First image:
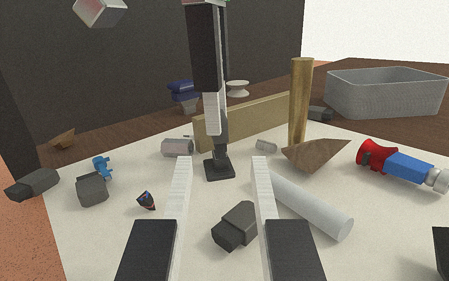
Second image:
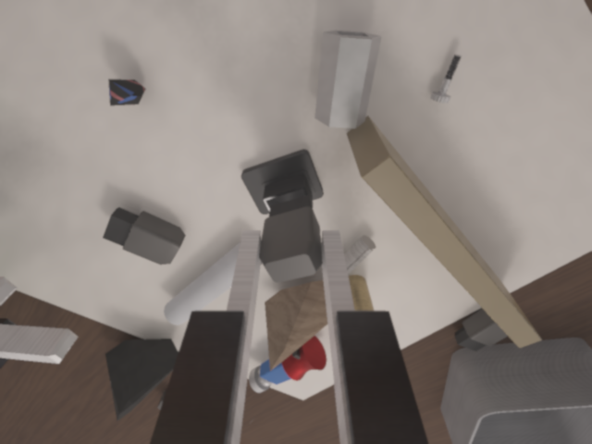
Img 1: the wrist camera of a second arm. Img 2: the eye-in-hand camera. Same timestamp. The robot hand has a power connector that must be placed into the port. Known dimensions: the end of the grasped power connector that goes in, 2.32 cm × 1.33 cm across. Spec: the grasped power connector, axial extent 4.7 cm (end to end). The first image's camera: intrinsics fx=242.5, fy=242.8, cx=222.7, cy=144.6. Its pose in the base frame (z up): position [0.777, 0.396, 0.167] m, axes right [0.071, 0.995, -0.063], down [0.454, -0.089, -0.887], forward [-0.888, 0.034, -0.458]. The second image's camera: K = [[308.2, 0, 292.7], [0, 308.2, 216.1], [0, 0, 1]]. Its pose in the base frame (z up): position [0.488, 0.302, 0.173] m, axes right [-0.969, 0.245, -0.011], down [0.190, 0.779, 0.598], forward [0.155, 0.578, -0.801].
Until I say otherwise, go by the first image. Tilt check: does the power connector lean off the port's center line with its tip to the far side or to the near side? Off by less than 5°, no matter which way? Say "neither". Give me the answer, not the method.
neither

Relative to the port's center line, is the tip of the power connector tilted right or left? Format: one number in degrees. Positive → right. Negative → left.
-0.1

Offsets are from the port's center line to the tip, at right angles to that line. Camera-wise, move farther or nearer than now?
Nearer
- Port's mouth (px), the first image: (219, 153)
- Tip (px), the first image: (220, 149)
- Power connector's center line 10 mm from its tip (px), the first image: (220, 141)
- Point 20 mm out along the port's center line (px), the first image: (218, 139)
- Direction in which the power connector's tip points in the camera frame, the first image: [0.06, 0.88, 0.47]
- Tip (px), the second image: (293, 209)
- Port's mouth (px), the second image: (288, 203)
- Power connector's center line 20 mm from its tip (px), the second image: (292, 231)
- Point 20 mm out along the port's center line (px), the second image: (287, 224)
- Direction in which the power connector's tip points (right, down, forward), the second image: [0.03, -0.60, 0.80]
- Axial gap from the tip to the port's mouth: 4.8 mm
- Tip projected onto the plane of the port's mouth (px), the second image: (293, 204)
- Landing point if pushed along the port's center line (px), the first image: (220, 152)
